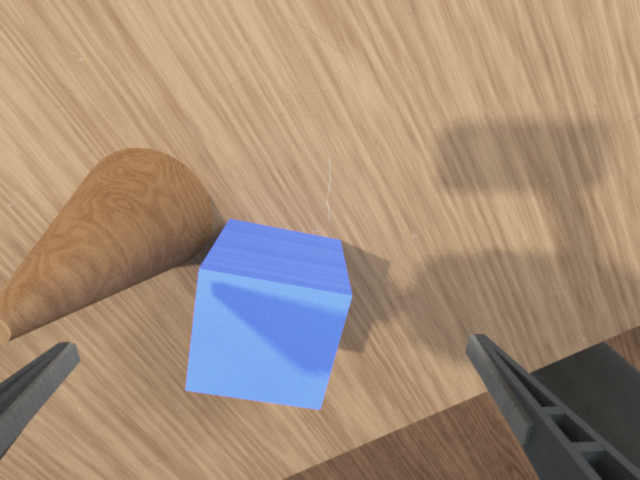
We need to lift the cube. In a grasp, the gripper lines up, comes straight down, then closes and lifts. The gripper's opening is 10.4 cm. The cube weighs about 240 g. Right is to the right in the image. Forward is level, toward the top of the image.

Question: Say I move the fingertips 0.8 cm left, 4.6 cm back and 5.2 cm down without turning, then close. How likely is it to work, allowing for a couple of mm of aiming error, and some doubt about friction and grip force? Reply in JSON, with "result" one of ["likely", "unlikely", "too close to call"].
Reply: {"result": "unlikely"}

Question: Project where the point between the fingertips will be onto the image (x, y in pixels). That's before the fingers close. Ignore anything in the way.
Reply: (271, 359)

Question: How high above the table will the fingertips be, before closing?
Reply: 6.9 cm
